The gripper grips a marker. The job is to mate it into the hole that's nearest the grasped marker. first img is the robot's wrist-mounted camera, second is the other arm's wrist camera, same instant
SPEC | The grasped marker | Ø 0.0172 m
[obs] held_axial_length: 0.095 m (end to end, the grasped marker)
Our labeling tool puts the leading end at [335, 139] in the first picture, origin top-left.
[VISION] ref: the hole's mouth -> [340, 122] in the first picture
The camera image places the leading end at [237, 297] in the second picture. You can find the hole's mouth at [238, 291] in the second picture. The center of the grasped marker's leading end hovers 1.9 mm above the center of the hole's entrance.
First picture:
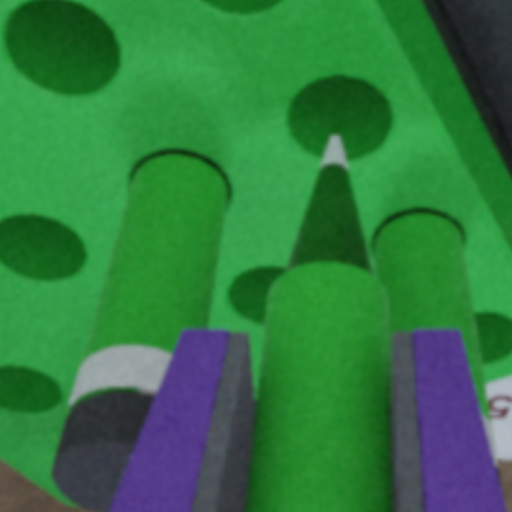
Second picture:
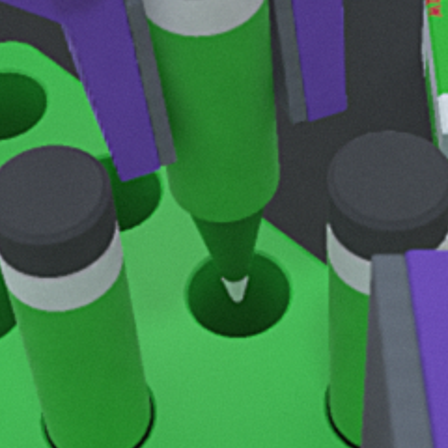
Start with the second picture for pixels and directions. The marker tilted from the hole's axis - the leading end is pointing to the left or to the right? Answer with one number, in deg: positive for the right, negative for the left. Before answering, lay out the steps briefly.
Leading end at [237, 297]
50 mm back along its center line: [217, 120]
If it were straight, that would be at [220, 104]
The difference has a component of 4.4 px to the left
At about 6.78 px/mm, that's 4.4 / 6.78 = 0.6 mm
Its rear end leans asin(0.6 / 50) = 1° that way, so its leading end points to the right
Final answer: 1
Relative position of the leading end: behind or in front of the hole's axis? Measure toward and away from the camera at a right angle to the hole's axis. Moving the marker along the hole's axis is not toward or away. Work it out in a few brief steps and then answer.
The second picture: leading end at [237, 297], hole at [238, 291]
The first picture: leading end at [335, 139], hole at [340, 122]
Let g be the gap along the axis, d the offset away from the second picture's camera, and s the offset to the right in the second picture
s ≈ -0.3 mm
In the second picture it looks -0.9 mm out along the axis: 0.57 g + 0.82 d = -0.9
In the first picture it looks 2.9 mm out along the axis: 0.58 g - 0.79 d + 0.2 s = 2.9
Solving: g = 1.9 mm, d = -2.4 mm
Final answer: in front
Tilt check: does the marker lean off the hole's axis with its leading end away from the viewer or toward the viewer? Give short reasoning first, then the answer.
Leading end at [237, 297]
50 mm back along its center line: [217, 120]
If it were straight, that would be at [220, 104]
The difference has a component of 14.8 px toward the viewer
At about 5.09 px/mm, that's 14.8 / 5.09 = 2.9 mm
Its rear end leans asin(2.9 / 50) = 3° that way, so its leading end points away from the viewer
Final answer: away
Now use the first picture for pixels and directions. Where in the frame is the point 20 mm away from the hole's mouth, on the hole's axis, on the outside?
[340, 197]
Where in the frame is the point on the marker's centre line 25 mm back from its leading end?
[330, 245]
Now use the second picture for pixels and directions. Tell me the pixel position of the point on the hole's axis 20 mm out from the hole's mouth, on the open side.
[232, 222]
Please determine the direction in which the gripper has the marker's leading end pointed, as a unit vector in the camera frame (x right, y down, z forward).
[0.06, 0.65, 0.76]
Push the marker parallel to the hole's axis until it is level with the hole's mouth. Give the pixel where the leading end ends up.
[238, 303]
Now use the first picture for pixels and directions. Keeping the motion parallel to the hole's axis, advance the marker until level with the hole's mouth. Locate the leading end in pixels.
[335, 132]
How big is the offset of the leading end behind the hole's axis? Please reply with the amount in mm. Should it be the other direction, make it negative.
2.2
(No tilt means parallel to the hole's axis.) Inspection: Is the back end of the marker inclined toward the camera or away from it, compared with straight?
The back end is inclined 3° away from the camera.
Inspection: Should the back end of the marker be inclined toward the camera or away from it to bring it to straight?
The back end should be inclined 3° toward the camera.
